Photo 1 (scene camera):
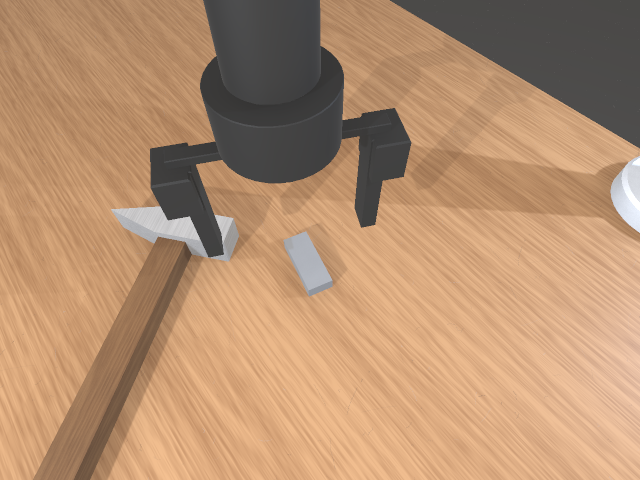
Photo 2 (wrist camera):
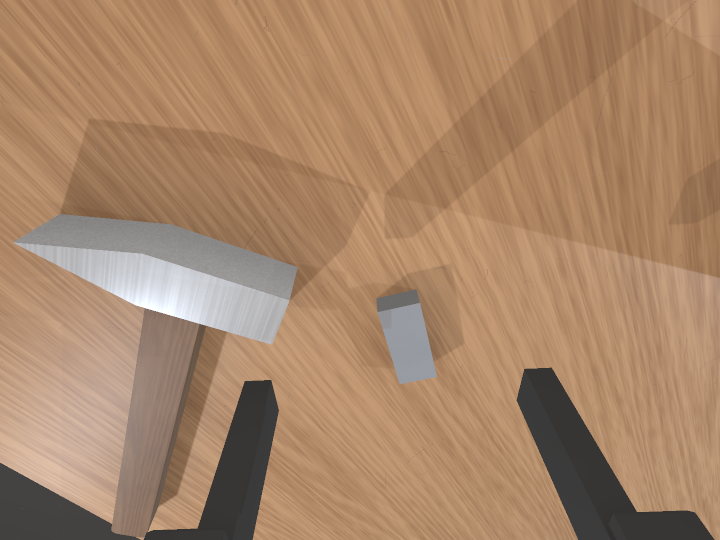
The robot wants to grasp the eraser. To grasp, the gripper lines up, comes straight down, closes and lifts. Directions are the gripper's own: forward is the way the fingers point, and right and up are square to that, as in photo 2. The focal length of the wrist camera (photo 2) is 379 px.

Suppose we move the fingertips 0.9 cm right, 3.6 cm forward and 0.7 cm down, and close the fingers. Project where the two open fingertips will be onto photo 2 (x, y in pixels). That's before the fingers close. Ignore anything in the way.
(308, 344) and (508, 335)

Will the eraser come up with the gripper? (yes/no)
yes

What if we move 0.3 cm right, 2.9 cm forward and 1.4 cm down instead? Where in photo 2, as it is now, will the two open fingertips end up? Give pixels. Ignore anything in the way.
(295, 367) and (498, 358)

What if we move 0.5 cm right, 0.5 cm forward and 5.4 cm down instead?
(305, 460) and (507, 451)

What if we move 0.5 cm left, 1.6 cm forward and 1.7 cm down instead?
(277, 392) and (490, 382)

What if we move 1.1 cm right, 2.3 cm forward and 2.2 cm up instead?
(301, 315) and (534, 304)

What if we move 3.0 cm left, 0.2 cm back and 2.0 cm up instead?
(188, 367) and (451, 355)

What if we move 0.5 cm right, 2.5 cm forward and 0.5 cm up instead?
(294, 342) and (512, 332)

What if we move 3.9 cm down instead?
(290, 451) and (506, 442)
